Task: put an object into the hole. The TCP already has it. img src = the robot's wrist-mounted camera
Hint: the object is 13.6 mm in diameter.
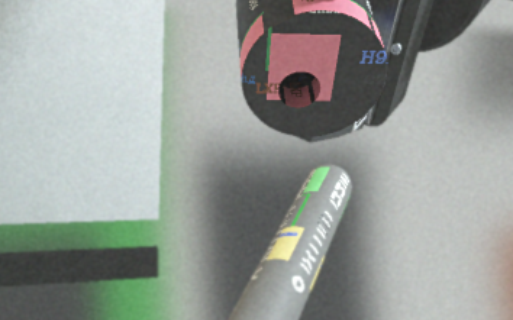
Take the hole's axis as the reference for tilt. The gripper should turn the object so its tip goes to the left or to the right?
So the tip goes to the left.
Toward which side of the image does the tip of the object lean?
Right
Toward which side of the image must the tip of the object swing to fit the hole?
Left
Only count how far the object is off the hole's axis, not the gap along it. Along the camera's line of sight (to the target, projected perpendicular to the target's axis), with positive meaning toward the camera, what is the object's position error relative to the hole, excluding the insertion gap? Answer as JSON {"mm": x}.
{"mm": 8.7}
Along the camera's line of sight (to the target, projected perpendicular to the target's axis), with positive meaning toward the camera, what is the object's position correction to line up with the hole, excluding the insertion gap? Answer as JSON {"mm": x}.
{"mm": -8.7}
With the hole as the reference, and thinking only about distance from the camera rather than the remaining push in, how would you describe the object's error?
Closer to the camera than the target
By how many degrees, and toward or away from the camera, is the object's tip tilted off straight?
20 degrees, away from the camera.
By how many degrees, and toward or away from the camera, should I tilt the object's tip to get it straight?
20 degrees, toward the camera.
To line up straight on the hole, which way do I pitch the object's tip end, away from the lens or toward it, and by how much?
Toward the lens, 20°
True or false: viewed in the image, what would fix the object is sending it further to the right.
False
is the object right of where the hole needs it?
yes
